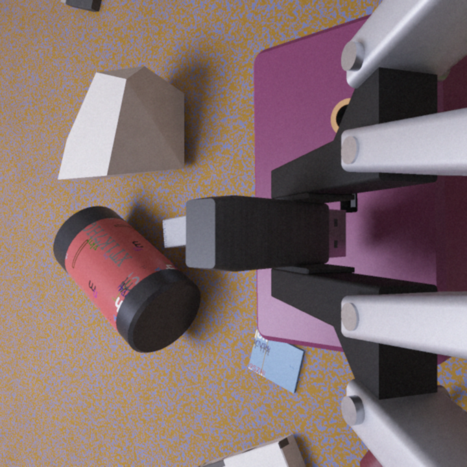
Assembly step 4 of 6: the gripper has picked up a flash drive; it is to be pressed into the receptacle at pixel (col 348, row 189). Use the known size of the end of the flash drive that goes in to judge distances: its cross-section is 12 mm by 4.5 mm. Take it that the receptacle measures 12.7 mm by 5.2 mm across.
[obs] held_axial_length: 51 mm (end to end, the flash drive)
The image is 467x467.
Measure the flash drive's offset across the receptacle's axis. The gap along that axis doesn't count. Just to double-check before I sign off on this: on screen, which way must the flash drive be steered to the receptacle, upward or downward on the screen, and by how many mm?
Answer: Upward, 11.9 mm
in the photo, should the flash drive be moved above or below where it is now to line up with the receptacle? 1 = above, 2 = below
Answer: 1
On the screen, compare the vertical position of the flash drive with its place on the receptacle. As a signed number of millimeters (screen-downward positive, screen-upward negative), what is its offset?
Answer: +11.9 mm
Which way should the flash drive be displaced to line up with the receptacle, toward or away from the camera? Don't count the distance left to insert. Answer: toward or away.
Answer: away
